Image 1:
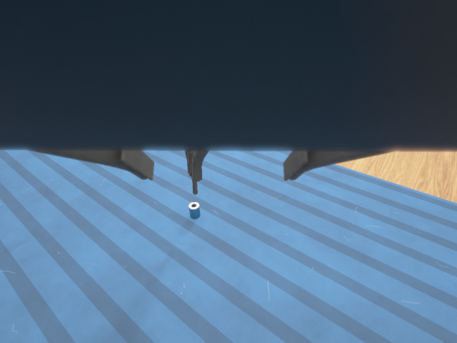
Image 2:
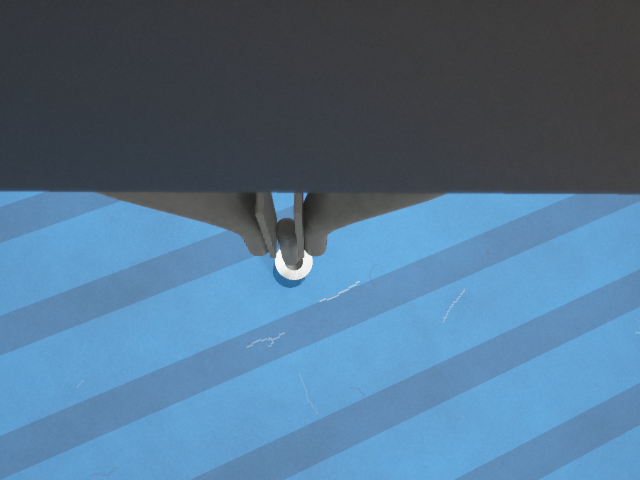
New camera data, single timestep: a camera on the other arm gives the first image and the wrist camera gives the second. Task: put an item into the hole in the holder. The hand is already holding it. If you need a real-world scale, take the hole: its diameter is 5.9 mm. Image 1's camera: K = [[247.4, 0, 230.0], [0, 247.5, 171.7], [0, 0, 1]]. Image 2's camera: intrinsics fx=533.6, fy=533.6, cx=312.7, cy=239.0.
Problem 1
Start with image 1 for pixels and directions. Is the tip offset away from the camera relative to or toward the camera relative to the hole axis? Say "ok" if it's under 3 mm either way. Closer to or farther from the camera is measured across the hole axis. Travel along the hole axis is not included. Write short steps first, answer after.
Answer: Image 1: tip at (195, 193), hole at (193, 205)
Image 2: tip at (291, 256), hole at (293, 261)
Let g be the gap along the axis, d the offset away from image 1's camera, and s the offset to the right in image 1
s ≈ 3.1 mm
In image 1 it looks 12.7 mm out along the axis: 0.74 g + 0.67 d = 12.7
In image 2 it looks -1.1 mm across the axis (right is positive): 1.0 d + 0.04 s = -1.1
Solving: g = 18.3 mm, d = -1.2 mm
So: ok
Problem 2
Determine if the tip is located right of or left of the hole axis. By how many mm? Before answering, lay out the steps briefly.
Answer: Tip at (195, 193), hole at (193, 205)
Gap along the axis ≈ 18.2 mm
Pushed straight in, it lands at (196, 205)
Its miss has a component of 2.8 px right
Scale that way ≈ 0.9 px/mm
Offset = 2.8 / 0.9 = 3.1 mm
So: Right, 3.1 mm
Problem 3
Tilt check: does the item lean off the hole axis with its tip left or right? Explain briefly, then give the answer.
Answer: Tip at (195, 193)
10 mm back along its center line: (195, 186)
If it were straight, that would be at (194, 186)
The difference has a component of 0.4 px right
At about 0.96 px/mm, that's 0.4 / 0.96 = 0.4 mm
Its tail end leans asin(0.4 / 10) = 2° that way, so its tip points left
So: Left
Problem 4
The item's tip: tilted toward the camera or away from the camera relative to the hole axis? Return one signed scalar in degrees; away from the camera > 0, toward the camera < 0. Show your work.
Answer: If it were straight, the item would be seen about 50° from end-on
It's seen about 44° from end-on
Its tail end leans 50 - 44 = 6° toward the camera, so its tip points away from the camera
So: 6
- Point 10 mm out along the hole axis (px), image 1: (193, 198)
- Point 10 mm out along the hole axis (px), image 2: (296, 254)
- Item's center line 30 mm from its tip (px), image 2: (286, 228)
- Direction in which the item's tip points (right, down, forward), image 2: [0.00, 0.24, 0.97]
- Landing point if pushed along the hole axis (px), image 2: (286, 269)
